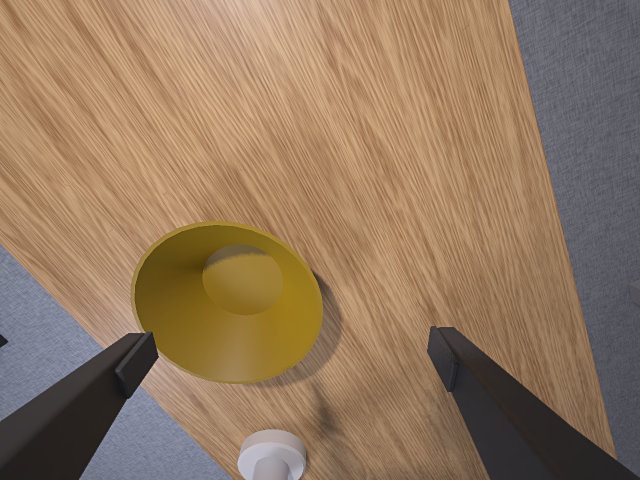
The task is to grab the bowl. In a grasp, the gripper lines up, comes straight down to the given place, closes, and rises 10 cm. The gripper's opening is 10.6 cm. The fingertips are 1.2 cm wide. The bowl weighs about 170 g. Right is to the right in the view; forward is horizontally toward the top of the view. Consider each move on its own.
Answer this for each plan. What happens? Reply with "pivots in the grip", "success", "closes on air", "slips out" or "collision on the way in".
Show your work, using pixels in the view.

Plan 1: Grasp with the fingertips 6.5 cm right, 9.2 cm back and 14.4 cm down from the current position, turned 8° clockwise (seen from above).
Open fingertips: (319, 311) and (427, 322)
Their height above the table: 3.6 cm
Way in: a finger hits the bowl at (318, 330).
Answer: collision on the way in

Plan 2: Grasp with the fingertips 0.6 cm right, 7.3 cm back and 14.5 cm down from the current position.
Open fingertips: (256, 301) and (368, 299)
Their height above the table: 3.6 cm
Way in: clear.
The fingers overlap it by 2.3 cm from their tips.
Width at the pads: 1.6 cm
Once gripped, the pads press on it about 35° from head-on.
Weight: about 170 g
Center of mass: (237, 291), 7.3 cm horizontally from the middle of where it's gripped
That's more twist than the pads can resist.
Answer: pivots in the grip
